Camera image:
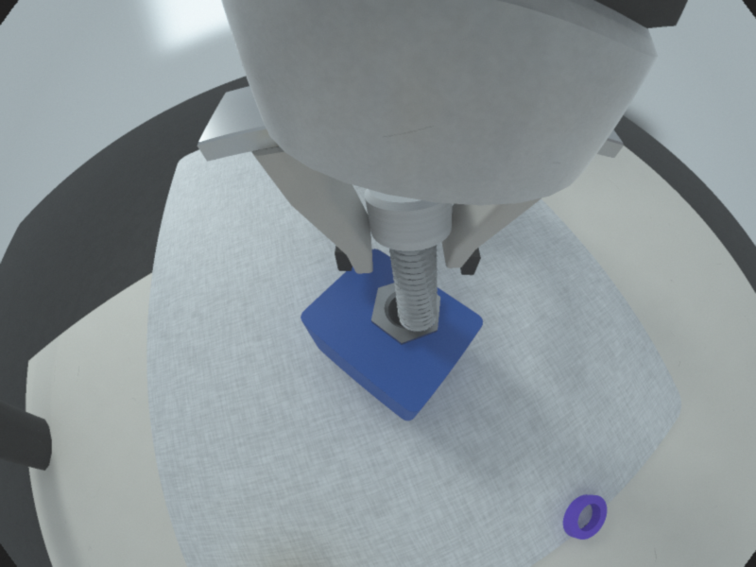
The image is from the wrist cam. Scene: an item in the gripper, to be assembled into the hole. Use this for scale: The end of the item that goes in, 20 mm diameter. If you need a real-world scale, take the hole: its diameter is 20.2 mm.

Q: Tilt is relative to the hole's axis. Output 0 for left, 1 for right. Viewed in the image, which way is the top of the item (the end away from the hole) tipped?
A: 0
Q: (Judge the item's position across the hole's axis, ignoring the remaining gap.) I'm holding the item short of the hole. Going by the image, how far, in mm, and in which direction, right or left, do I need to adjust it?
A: 6.5 mm, left
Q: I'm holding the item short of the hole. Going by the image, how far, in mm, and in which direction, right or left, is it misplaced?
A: 6.5 mm, right
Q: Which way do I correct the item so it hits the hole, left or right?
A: left
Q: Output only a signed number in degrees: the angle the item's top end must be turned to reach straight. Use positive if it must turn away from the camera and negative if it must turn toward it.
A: -10.6
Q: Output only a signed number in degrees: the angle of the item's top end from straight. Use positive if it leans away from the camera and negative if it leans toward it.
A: 10.6
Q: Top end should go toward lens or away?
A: toward
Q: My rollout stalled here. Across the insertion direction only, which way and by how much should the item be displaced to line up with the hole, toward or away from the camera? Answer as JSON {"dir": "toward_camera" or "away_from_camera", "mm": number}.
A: {"dir": "away_from_camera", "mm": 5.3}
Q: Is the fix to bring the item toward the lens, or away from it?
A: Away from the lens, 5.3 mm.
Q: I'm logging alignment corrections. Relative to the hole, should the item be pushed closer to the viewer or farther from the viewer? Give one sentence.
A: It should be pushed farther from the viewer.
